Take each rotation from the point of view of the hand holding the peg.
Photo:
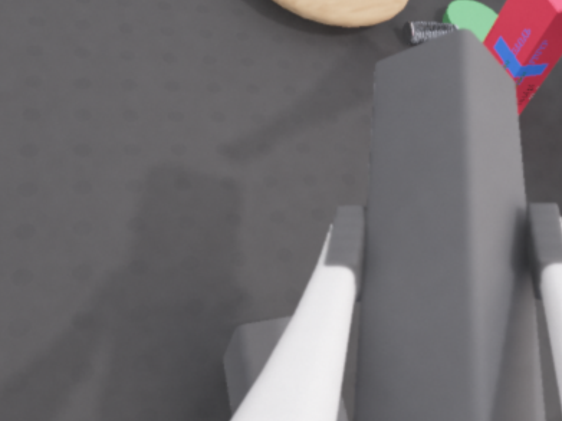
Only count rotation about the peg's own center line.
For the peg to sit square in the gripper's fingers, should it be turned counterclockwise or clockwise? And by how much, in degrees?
30 degrees clockwise
